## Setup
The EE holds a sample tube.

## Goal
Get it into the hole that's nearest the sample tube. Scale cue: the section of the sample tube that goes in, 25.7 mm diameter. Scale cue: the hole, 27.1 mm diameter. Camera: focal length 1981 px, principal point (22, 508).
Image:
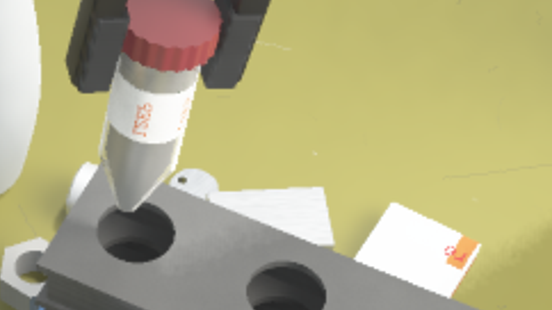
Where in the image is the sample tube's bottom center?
(126, 205)

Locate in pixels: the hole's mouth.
(135, 231)

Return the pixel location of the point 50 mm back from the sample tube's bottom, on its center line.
(152, 92)

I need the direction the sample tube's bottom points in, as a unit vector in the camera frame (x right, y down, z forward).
[-0.12, 0.59, 0.80]

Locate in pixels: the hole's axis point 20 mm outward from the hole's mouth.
(140, 194)

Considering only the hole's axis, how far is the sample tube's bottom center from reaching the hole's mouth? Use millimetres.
17.5 mm

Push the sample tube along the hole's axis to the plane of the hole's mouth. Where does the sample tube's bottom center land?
(123, 237)

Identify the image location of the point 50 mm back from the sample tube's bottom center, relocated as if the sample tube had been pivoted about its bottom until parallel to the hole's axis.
(137, 103)

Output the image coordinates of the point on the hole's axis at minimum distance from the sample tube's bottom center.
(139, 198)

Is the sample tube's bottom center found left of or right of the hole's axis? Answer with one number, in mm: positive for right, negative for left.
-4.1

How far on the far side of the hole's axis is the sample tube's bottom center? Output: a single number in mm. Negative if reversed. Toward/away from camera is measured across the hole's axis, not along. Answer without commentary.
-3.3

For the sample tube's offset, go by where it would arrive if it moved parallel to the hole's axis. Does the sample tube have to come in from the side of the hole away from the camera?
No

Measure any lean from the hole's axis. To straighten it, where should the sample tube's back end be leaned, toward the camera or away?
It should be leaned toward the camera.

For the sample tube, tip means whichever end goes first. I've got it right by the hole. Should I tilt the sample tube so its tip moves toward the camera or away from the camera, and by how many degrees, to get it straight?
Tip away from the camera, 7°
